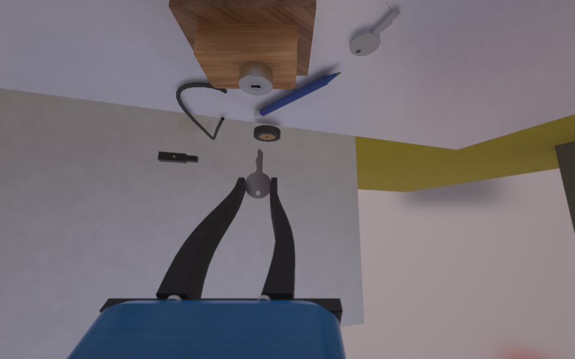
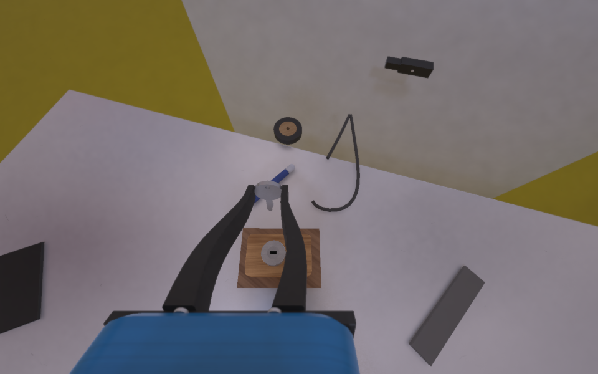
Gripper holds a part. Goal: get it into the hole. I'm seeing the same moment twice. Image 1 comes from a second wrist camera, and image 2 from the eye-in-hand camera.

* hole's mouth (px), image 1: (255, 86)
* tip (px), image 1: (259, 149)
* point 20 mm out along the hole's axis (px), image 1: (254, 111)
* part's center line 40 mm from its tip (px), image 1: (258, 195)
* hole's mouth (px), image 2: (273, 252)
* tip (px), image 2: (271, 210)
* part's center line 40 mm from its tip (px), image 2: (267, 184)
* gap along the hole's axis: 38.2 mm
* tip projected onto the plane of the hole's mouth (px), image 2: (274, 220)
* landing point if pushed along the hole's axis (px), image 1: (261, 108)
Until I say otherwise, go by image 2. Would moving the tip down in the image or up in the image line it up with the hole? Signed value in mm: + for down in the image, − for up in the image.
+34.0
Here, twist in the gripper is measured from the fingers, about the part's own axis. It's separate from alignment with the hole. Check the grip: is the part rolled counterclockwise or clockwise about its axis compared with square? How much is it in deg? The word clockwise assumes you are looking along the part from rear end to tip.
Can't tell exactly from this view: somewhere between 6 deg clockwise and 29 deg counterclockwise. I'd look again from closer, or from another side.
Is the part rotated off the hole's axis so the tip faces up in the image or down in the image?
down
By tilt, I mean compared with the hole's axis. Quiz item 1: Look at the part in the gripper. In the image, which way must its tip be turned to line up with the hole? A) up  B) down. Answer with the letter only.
A
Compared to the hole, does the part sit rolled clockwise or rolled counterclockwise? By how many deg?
Hard to tell from this view: probably between 17 deg clockwise and 18 deg counterclockwise. A closer look or another angle would help.
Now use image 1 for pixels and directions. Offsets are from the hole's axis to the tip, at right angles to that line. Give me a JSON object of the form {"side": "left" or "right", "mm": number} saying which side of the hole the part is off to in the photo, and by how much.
{"side": "right", "mm": 5.1}
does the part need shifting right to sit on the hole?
no
